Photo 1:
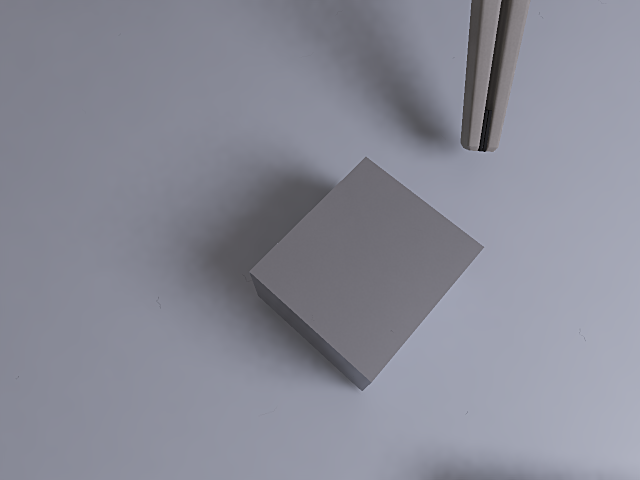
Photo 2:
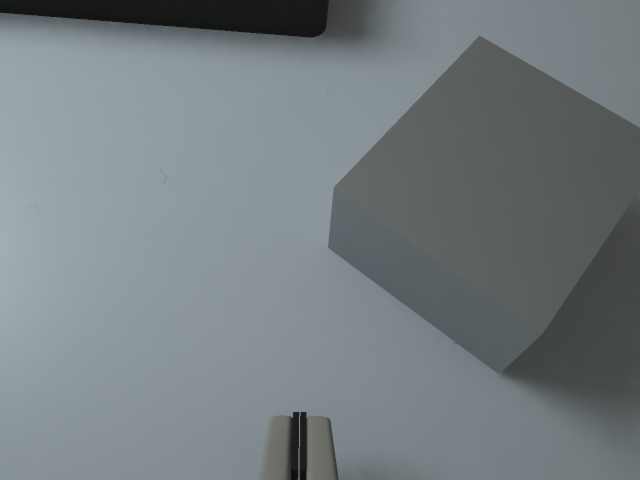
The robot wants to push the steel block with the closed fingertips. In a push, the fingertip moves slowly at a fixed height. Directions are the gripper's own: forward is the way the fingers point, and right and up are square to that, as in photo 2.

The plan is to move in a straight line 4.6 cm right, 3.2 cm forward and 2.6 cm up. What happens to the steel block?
It slides, and turns counterclockwise by about 20° (seen from above).

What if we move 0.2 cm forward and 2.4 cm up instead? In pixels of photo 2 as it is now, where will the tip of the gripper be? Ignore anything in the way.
(301, 324)
